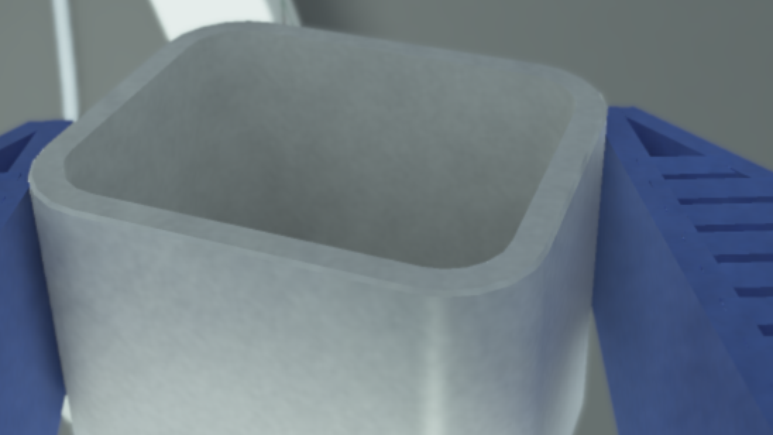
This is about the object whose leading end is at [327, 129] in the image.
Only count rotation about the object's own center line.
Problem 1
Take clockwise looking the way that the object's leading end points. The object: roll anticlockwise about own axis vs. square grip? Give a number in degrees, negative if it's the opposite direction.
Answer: +22
